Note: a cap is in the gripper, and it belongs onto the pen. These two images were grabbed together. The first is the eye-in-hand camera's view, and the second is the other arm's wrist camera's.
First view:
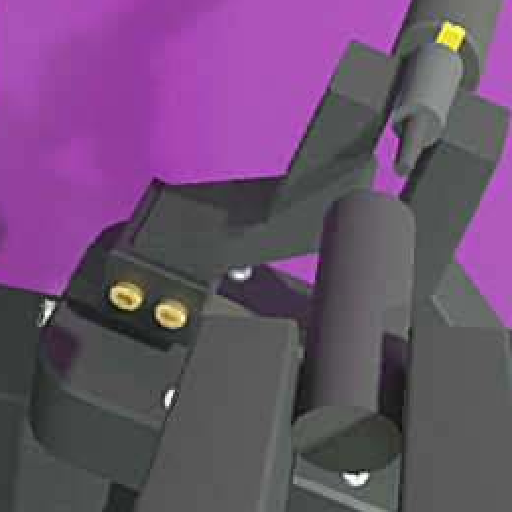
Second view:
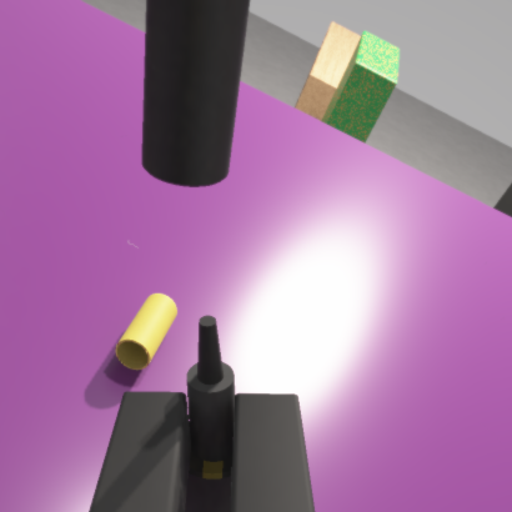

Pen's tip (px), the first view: [401, 169]
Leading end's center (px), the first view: [369, 224]
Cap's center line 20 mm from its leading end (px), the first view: [355, 354]
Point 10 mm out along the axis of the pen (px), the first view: [385, 219]
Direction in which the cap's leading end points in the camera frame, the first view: [0.07, -0.73, 0.67]
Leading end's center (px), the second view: [185, 168]
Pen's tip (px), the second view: [207, 320]
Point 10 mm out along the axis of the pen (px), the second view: [204, 254]
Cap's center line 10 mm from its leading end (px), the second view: [192, 75]
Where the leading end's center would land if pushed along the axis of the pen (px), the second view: [194, 296]
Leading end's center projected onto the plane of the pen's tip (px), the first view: [401, 131]

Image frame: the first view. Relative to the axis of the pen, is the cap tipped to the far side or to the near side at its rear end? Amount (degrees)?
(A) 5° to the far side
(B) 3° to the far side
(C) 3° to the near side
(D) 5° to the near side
C

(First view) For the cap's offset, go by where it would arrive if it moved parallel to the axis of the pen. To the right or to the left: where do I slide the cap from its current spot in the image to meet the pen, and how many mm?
To the right, 2 mm

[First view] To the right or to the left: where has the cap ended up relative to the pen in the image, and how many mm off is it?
To the left, 2 mm

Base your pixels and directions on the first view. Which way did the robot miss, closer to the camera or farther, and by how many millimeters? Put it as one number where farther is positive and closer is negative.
-6 mm

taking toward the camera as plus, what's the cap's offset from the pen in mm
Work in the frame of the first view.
+6 mm
